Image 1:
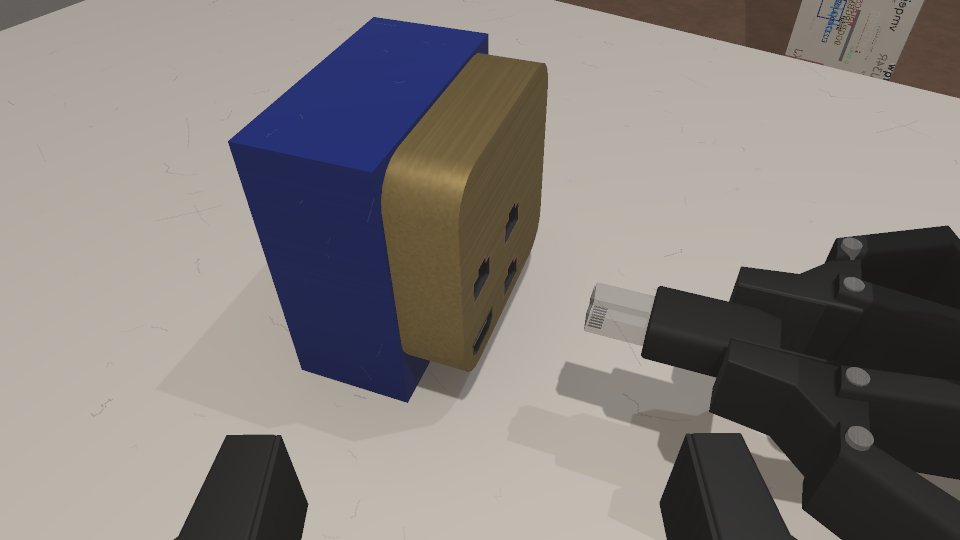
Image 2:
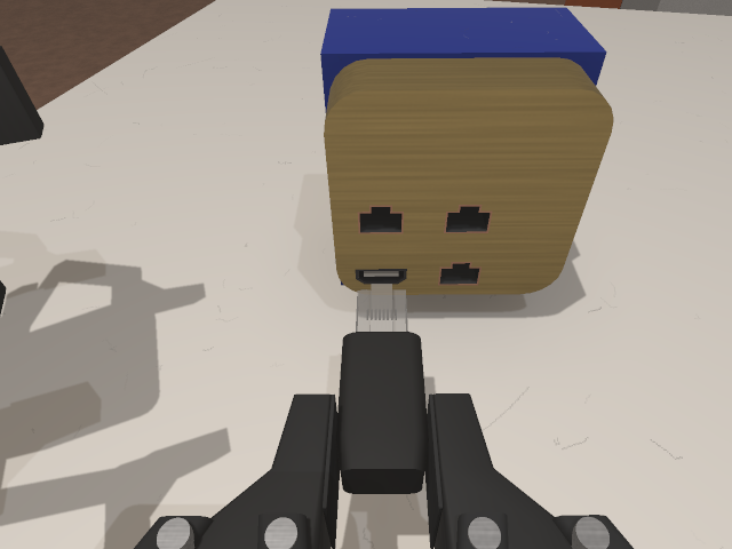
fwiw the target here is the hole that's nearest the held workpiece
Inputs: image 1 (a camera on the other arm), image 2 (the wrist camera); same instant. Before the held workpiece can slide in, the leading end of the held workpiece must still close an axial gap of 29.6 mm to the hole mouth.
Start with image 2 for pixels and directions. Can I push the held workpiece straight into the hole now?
Yes. It's lined up and straight, so guide it straight in.
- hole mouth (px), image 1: [481, 279]
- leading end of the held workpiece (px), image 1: [590, 306]
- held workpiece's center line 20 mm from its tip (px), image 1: [669, 326]
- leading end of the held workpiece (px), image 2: [381, 298]
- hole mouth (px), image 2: [380, 223]
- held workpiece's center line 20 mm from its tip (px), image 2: [381, 367]
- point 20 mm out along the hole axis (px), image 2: [381, 271]
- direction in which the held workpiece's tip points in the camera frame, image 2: [0.00, -0.70, 0.72]
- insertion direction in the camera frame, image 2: [0.00, -0.70, 0.72]
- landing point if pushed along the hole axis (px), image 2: [381, 223]
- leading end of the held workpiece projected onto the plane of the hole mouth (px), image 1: [482, 279]
